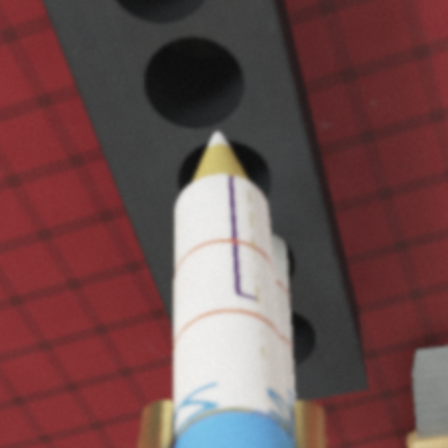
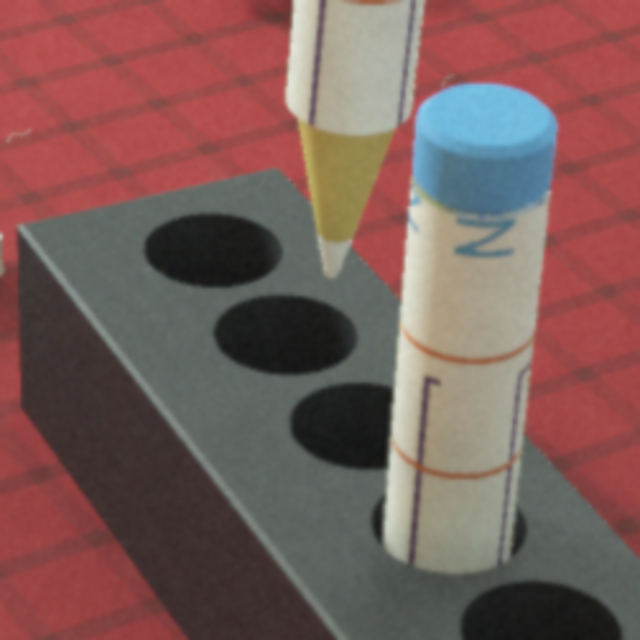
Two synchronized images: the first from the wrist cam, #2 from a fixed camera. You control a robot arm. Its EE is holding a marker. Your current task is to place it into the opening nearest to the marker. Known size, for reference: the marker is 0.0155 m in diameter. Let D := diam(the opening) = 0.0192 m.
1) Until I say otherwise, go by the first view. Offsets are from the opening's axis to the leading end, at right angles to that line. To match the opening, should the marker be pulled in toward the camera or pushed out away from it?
Pulled in

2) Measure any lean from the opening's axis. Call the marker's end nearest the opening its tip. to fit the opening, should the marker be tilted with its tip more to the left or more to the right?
right

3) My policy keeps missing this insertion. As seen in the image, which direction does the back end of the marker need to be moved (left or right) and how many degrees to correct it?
Left, 2 degrees

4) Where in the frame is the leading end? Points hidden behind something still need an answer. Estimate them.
[218, 136]

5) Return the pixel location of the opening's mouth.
[194, 84]

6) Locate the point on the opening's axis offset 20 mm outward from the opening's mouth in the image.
[190, 138]

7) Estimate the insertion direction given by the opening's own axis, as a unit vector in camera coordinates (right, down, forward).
[-0.02, -0.67, 0.74]

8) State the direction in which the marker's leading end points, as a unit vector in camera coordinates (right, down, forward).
[-0.06, -0.68, 0.74]

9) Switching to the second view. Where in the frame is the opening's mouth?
[285, 334]

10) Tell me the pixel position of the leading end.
[331, 274]

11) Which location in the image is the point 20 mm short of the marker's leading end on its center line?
[345, 139]

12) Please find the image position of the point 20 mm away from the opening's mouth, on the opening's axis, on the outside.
[291, 204]

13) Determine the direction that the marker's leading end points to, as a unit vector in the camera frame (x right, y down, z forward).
[-0.08, 0.77, 0.63]

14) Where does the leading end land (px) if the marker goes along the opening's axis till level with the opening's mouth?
[326, 349]

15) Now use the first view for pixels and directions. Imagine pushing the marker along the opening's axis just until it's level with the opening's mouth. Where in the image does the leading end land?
[218, 105]

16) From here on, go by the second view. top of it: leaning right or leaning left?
right

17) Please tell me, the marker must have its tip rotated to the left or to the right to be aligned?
To the right.
